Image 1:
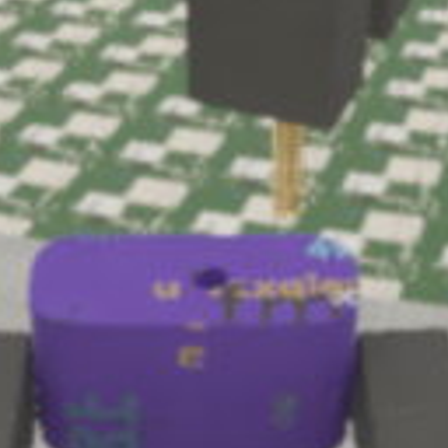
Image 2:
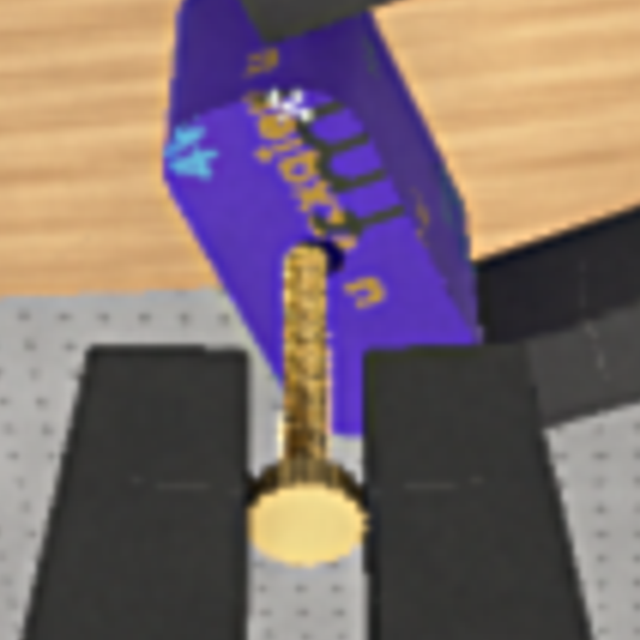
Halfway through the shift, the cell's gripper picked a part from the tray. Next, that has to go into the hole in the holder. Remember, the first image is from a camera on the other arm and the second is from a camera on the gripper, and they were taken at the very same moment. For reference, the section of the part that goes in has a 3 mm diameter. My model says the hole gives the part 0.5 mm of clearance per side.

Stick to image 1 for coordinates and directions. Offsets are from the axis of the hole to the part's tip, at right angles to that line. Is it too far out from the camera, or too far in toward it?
Too far in toward the camera, 1.6 mm.
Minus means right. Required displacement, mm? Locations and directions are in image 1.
7.5 mm
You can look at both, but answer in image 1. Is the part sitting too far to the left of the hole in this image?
No
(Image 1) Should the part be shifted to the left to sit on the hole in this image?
Yes
